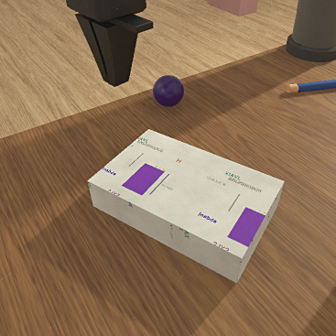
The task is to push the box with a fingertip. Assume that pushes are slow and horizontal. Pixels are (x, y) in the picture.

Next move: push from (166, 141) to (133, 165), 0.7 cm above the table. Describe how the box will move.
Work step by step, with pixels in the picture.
In the picture, it goes mostly left.
The center of mass is at (185, 194). Projected to the push's height, it's at (185, 201).
The push's line passes above the center of mass.
Pushing left, above the center of mass, turns it counterclockwise.
Answer: It slides, and turns counterclockwise by about 25° (seen from above).
